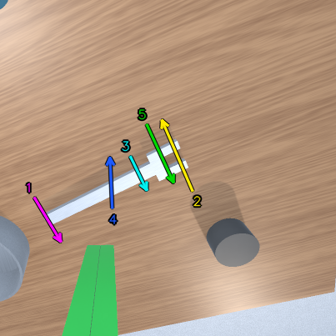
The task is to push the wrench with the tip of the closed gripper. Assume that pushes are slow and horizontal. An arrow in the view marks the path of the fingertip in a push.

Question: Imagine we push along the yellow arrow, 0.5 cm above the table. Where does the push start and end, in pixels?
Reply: From [192, 190] to [162, 120]

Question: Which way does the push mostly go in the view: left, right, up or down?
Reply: up

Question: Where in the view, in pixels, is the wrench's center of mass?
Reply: [115, 186]

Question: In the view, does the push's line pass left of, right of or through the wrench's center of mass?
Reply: Right of it

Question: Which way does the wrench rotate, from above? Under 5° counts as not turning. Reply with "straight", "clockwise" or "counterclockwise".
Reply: counterclockwise
